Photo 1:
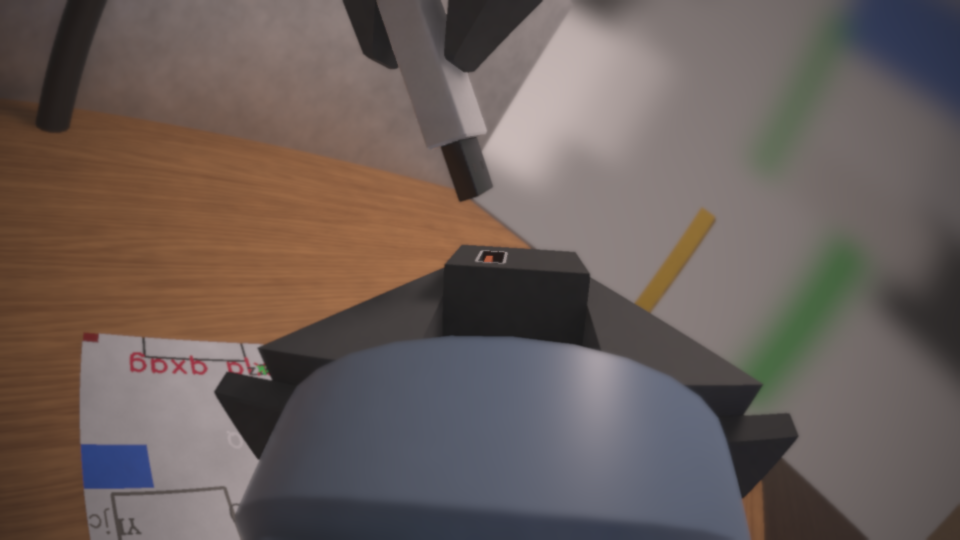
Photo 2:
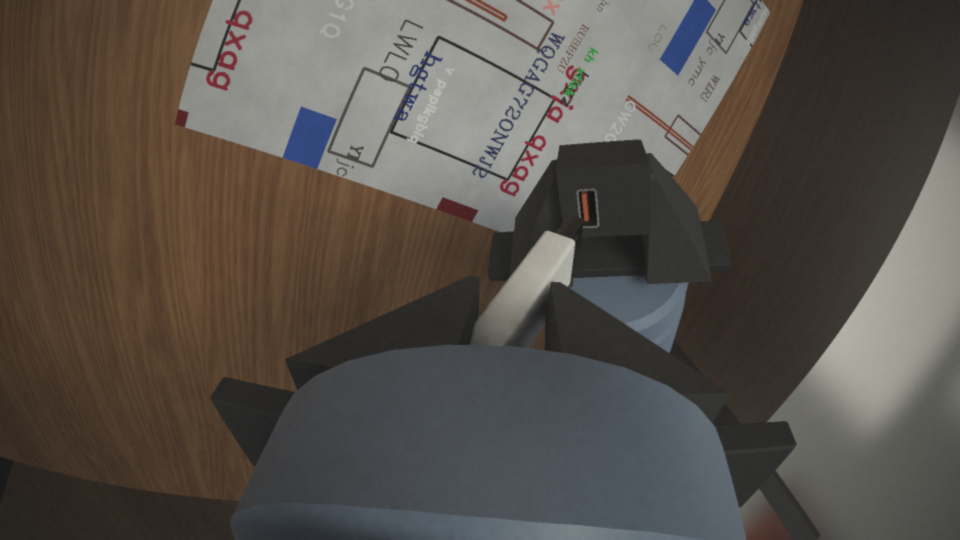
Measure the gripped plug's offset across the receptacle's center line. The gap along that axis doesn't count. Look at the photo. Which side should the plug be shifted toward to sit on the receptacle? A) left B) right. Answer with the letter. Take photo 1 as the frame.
B
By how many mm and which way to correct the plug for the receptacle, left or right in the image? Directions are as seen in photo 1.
4 mm right
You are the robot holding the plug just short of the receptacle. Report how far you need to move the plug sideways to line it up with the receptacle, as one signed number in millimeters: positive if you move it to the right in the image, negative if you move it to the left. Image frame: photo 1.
+4 mm
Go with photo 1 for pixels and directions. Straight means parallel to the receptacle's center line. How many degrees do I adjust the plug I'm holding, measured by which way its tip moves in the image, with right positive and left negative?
-21°
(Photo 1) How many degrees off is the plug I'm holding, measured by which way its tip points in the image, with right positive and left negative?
21°
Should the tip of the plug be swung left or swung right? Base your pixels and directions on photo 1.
It should be swung left.
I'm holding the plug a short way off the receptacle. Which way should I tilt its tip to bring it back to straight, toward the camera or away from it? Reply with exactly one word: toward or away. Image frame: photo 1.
toward
